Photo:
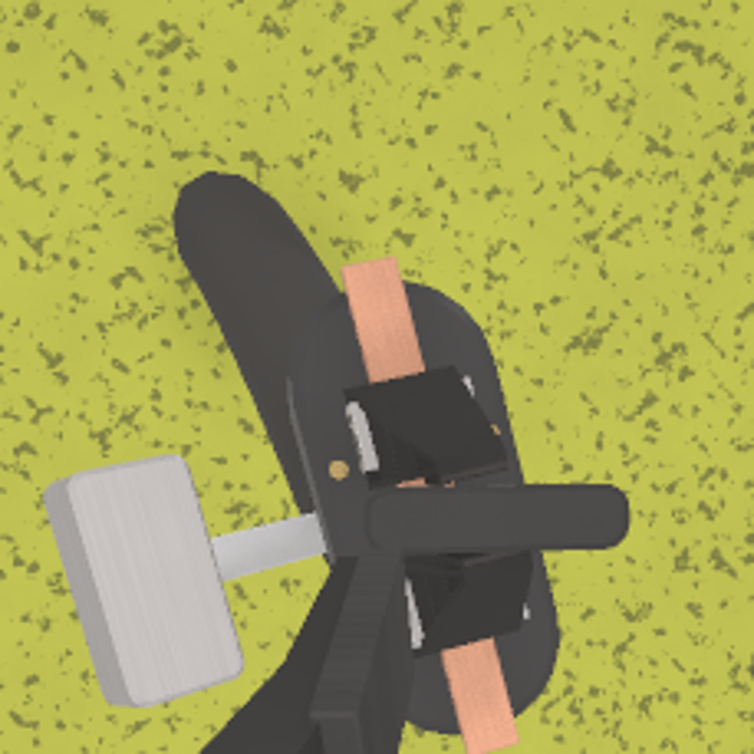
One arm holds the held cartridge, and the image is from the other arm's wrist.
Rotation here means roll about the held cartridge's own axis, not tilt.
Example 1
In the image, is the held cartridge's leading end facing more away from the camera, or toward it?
Toward

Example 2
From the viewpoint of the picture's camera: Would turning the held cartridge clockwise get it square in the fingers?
No

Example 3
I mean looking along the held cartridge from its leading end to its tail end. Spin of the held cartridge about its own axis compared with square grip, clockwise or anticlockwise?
Clockwise

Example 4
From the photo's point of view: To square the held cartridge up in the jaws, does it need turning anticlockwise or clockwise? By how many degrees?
Anticlockwise, 12 degrees

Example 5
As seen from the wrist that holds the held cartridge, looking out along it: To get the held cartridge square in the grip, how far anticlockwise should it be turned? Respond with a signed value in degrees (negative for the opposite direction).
-12
